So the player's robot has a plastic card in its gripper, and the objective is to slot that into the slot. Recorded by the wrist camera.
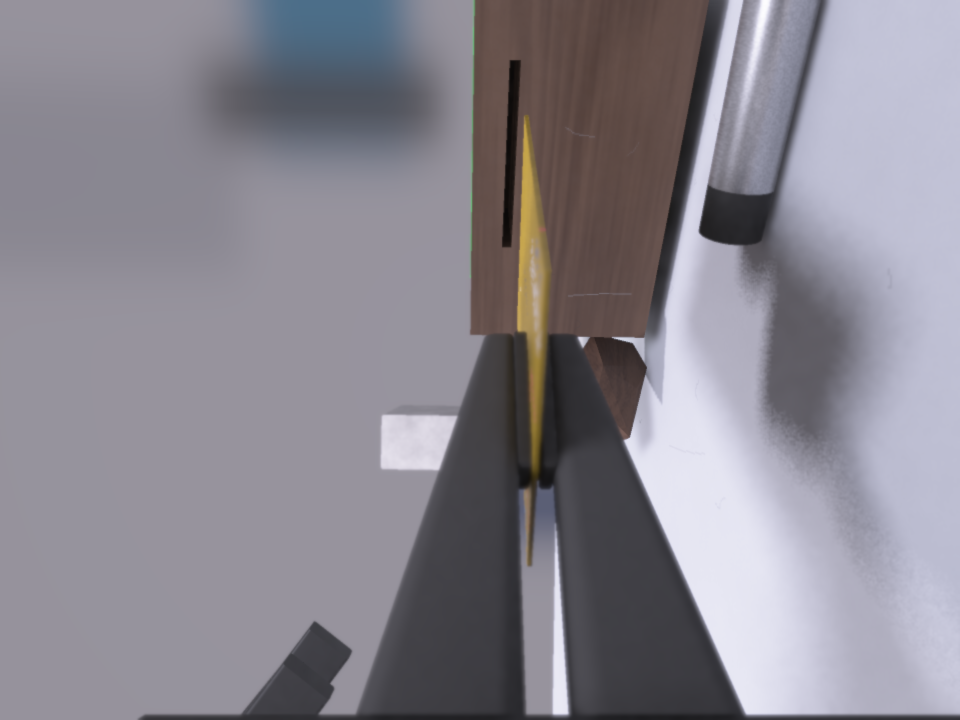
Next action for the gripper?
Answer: Tilt the plastic card's rear end 2.1° further from the camera, pivoting on its leading end. Shift the plastic card 1 mm to the left and 4 mm nearer to the camera. Then slide it straight in.
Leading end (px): x=522, y=225
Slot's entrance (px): x=510, y=161
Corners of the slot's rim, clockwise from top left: x=509, y=59, x=521, y=60, x=511, y=247, x=501, y=247
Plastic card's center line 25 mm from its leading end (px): x=525, y=266
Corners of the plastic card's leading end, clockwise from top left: x=524, y=121, x=528, y=121, x=520, y=313, x=517, y=313
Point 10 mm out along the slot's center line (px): x=512, y=172
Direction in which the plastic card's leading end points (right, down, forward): [0.03, -0.54, 0.84]
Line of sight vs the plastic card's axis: 21.0°
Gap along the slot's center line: 39 mm
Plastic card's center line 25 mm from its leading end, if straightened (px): x=528, y=269
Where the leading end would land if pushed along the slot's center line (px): x=515, y=175
